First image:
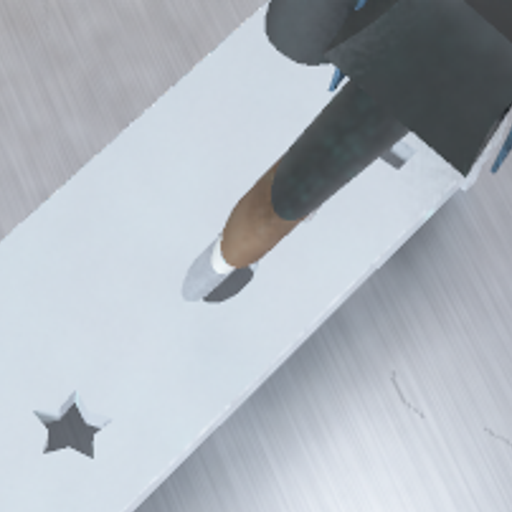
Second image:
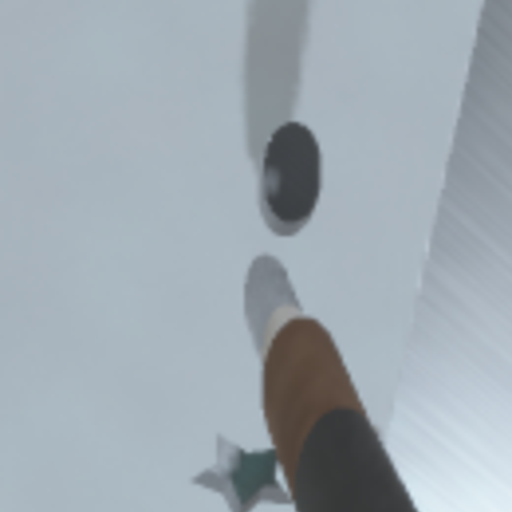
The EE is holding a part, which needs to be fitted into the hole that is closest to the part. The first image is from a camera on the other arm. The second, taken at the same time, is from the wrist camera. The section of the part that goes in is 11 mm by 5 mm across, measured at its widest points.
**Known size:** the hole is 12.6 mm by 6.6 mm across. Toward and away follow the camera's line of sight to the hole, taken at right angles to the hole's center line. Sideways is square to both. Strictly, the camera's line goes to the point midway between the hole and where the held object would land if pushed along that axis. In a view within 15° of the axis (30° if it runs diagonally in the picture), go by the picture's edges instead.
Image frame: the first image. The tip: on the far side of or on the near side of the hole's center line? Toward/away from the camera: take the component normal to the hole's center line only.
near side
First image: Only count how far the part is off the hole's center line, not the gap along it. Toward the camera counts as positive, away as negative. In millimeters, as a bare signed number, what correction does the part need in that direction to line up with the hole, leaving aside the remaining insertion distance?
-7.8
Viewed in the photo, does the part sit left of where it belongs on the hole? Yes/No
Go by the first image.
Yes
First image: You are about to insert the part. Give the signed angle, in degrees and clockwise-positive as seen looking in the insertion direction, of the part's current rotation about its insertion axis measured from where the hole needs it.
-11°
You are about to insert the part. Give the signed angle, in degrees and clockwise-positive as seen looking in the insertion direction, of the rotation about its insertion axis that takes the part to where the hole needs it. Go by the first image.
+11°
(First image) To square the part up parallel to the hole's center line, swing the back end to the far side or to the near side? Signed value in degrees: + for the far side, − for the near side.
+9
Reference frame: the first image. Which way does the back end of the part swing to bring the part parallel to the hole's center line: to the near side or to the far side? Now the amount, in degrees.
9° to the far side
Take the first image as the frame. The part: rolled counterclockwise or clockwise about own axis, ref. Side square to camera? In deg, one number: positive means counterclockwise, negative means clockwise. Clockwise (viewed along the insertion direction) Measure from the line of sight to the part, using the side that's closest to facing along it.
+10
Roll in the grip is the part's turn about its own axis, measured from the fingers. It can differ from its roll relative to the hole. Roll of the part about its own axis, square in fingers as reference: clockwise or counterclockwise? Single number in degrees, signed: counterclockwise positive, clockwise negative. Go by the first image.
0
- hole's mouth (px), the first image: [228, 276]
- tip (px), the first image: [198, 279]
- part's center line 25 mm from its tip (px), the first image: [272, 207]
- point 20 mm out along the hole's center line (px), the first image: [248, 191]
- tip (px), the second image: [263, 292]
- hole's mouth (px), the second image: [289, 180]
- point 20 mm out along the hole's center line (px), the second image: [254, 263]
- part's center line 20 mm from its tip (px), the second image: [303, 393]
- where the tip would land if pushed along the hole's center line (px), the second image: [276, 259]
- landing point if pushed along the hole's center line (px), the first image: [191, 310]
